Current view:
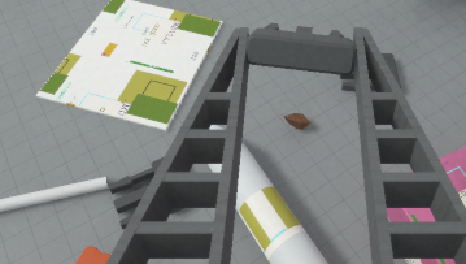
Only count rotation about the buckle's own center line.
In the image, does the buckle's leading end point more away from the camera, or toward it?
away

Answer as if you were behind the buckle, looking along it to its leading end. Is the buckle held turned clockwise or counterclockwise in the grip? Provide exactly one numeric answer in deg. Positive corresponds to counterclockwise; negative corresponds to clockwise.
-6

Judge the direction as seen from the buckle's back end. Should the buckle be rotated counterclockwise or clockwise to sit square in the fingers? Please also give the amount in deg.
6° counterclockwise

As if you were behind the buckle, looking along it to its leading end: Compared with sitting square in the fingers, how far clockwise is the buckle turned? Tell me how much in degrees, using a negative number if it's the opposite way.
+6

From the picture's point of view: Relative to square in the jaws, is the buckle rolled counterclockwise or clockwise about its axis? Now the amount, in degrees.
6° clockwise
